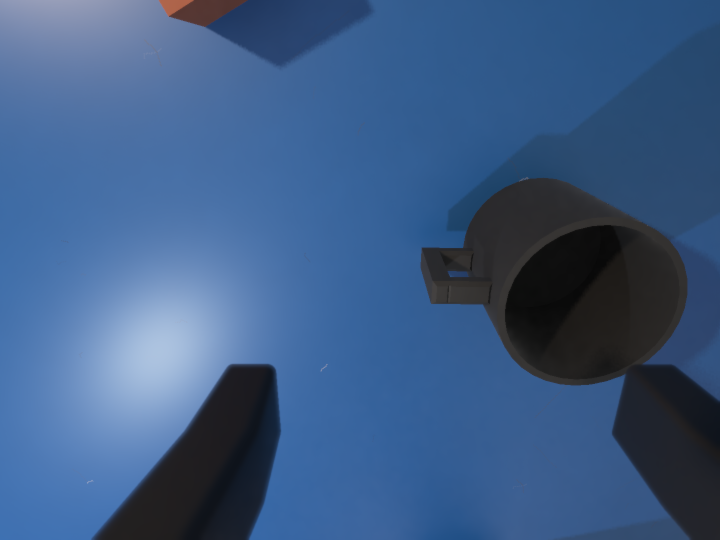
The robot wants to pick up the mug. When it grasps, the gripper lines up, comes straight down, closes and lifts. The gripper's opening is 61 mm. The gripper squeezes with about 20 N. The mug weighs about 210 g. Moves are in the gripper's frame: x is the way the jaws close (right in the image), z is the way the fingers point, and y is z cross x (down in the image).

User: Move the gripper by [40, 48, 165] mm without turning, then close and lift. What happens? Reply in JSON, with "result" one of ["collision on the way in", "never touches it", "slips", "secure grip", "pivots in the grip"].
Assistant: {"result": "secure grip"}
